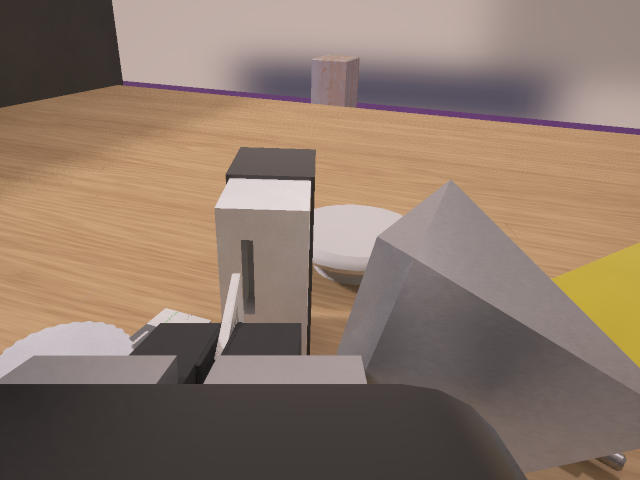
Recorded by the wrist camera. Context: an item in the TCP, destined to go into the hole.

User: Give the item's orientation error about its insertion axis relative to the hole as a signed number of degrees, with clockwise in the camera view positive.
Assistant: -2°
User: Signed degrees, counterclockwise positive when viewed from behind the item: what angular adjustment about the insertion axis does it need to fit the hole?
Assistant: -2
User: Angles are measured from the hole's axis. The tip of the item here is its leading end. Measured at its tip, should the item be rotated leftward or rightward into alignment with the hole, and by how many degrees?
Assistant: Rightward, 3°
